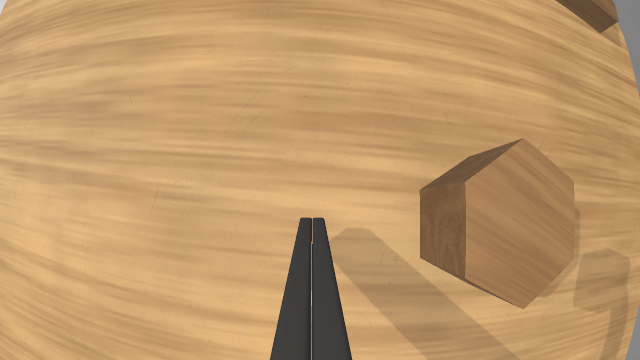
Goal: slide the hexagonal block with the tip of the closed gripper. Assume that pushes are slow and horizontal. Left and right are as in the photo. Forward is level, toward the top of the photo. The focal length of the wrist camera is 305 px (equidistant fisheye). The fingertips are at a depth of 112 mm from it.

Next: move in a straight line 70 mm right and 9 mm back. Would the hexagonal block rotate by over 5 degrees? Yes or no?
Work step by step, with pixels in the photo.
The push goes from [312, 230] to [481, 246].
In the photo, it goes mostly right.
The center of mass is at [496, 223]. Projected to the push's height, it's at [483, 222].
The push's line passes below the center of mass.
Pushing right, below the center of mass, turns it counterclockwise.
Answer: Yes

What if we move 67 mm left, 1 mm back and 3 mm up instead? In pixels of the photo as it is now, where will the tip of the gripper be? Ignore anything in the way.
[145, 227]

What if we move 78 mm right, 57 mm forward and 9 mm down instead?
[477, 100]

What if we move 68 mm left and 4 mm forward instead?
[148, 216]

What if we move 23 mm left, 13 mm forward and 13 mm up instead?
[243, 193]

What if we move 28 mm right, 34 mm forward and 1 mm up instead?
[385, 141]
